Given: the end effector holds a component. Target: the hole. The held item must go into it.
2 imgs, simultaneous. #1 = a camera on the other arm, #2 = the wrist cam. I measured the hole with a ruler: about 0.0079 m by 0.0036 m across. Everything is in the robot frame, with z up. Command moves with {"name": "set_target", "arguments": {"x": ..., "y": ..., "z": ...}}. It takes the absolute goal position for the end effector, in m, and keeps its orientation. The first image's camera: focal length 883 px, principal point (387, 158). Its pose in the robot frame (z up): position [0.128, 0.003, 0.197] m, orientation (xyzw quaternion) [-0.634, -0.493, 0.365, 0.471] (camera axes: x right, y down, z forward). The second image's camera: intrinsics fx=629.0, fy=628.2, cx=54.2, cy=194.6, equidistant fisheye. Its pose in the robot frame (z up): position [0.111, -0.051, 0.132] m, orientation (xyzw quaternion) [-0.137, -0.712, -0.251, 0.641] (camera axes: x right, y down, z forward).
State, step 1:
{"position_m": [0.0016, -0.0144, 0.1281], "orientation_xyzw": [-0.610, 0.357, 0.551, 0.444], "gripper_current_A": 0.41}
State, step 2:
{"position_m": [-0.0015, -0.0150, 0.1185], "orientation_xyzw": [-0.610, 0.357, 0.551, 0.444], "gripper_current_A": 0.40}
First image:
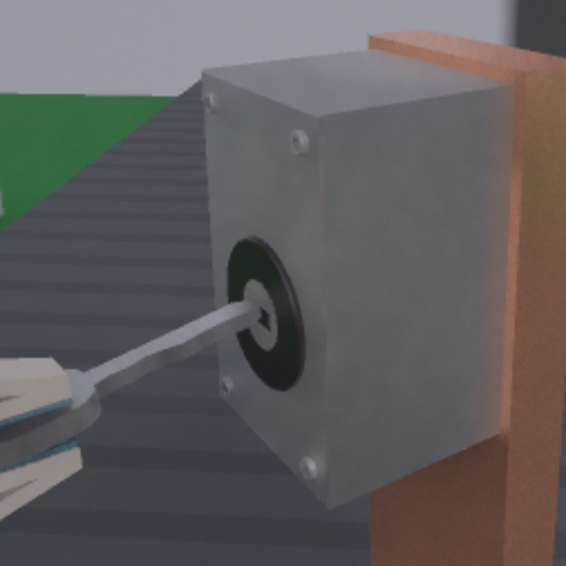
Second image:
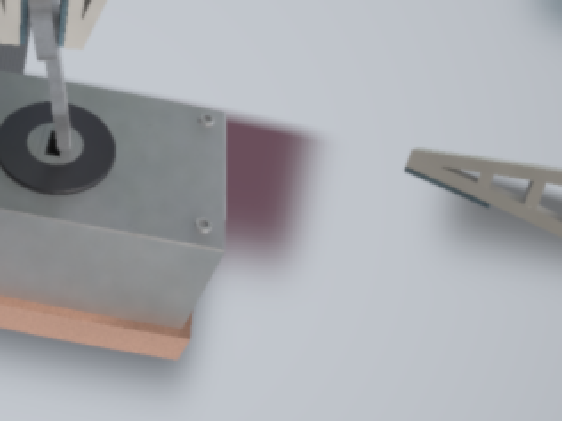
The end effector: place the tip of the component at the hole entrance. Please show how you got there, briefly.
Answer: Now at [-0.0015, -0.0150, 0.1185]
Move by [-0.0021, 0.0006, -0.0025]
x: -0.0015 - 0.0021 = -0.0036
y: -0.0150 + 0.0006 = -0.0144
z: 0.1185 - 0.0025 = 0.1160
=> {"name": "set_target", "arguments": {"x": -0.0036, "y": -0.0144, "z": 0.1160}}
